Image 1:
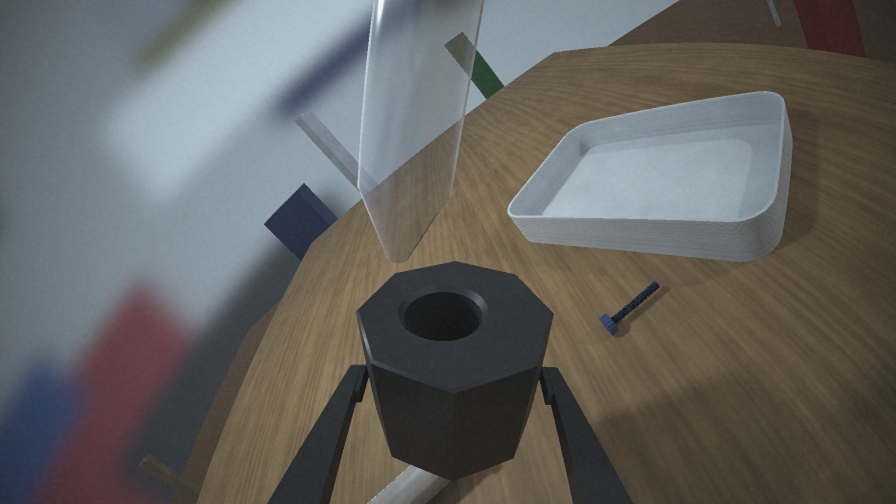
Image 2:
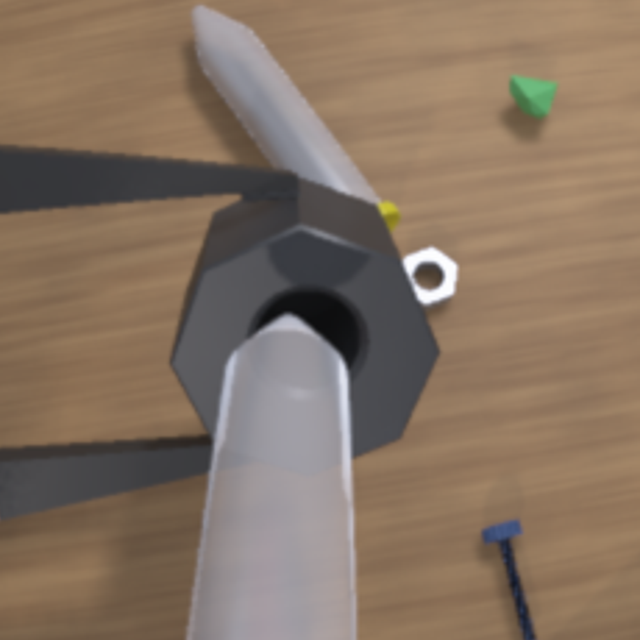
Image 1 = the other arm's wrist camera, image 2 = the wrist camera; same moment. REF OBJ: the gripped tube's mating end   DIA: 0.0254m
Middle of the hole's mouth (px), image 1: (443, 310)
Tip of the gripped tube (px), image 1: (397, 257)
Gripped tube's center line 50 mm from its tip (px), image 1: (416, 86)
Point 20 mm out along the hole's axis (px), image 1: (442, 259)
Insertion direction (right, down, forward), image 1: [0.00, 0.87, 0.49]
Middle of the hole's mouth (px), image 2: (307, 343)
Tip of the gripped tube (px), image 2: (288, 328)
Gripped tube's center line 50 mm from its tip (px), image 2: (281, 462)
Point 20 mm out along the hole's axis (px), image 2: (310, 375)
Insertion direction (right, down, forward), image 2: [0.02, -0.39, 0.92]
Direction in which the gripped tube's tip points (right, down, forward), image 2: [0.06, -0.53, 0.85]
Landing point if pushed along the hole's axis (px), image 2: (287, 294)
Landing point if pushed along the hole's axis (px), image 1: (403, 318)
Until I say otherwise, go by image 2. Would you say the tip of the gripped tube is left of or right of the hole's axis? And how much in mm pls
Left, 4 mm
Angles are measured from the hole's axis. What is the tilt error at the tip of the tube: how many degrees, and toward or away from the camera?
9° toward the camera
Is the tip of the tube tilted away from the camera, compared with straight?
No
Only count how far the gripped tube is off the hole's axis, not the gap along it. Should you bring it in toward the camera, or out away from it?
Out away from it
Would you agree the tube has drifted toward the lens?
Yes
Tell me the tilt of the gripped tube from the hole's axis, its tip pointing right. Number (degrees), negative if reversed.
3
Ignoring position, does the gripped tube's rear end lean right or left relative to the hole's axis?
Left
